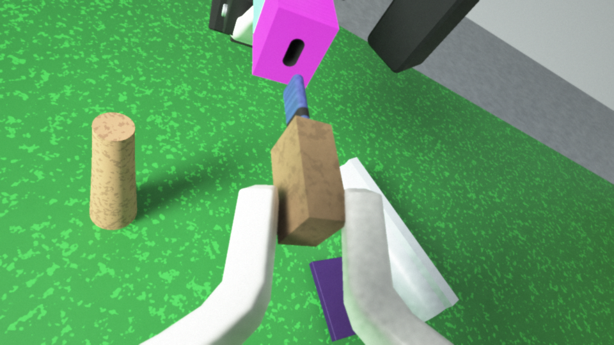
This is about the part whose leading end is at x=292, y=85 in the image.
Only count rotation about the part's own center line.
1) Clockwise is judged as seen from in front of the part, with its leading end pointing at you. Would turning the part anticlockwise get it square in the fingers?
no
